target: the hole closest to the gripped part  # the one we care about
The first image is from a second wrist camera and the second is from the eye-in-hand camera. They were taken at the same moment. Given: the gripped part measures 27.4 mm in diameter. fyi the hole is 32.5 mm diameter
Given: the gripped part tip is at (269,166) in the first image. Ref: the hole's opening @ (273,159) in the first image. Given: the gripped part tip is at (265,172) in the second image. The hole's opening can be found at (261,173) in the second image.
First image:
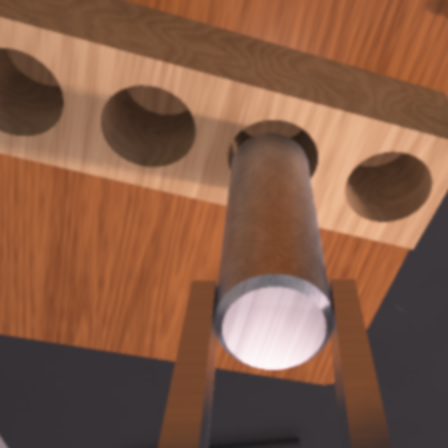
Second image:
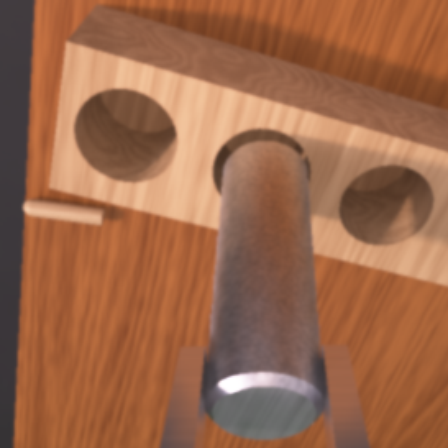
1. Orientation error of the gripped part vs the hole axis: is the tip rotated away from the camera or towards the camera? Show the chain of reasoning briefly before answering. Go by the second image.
Tip at (265,172)
50 mm back along its center line: (264,287)
If it were straight, that would be at (267,264)
The difference has a component of 24.1 px away from the camera
At about 2.97 px/mm, that's 24.1 / 2.97 = 8.1 mm
Its tail end leans asin(8.1 / 50) = 9° that way, so its tip points towards the camera
So: towards
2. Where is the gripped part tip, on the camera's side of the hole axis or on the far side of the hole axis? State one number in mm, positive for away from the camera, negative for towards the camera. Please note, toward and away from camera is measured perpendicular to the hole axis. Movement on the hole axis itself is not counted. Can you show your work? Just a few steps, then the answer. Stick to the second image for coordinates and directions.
The second image: tip at (265,172), hole at (261,173)
The first image: tip at (269,166), hole at (273,159)
Let g be the gap along the axis, d the offset away from the second image's camera, and s the offset to the right in the second image
s ≈ 1.3 mm
In the second image it looks -0.6 mm out along the axis: 0.48 g + 0.88 d - 0.01 s = -0.6
In the first image it looks 2.6 mm out along the axis: 0.55 g - 0.84 d = 2.6
Solving: g = 2.0 mm, d = -1.8 mm
So: -1.8
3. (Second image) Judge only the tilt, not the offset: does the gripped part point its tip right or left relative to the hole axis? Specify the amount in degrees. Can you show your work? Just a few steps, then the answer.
Tip at (265,172)
50 mm back along its center line: (264,287)
If it were straight, that would be at (267,264)
The difference has a component of 2.4 px left
At about 3.78 px/mm, that's 2.4 / 3.78 = 0.6 mm
Its tail end leans asin(0.6 / 50) = 1° that way, so its tip points right
So: 1° right
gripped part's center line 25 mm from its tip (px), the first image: (270,199)
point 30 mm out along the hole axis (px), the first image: (273,211)
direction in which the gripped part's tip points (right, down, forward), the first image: [-0.03, -0.44, 0.90]
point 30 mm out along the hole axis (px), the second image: (261,223)
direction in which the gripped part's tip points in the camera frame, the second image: [0.00, -0.71, 0.71]
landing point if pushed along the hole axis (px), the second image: (265,169)
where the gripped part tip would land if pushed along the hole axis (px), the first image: (269,163)
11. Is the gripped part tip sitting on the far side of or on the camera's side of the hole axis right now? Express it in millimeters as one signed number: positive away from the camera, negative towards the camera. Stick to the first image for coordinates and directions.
1.8
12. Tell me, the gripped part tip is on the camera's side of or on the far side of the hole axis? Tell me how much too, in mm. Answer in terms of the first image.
1.8 mm to the far side
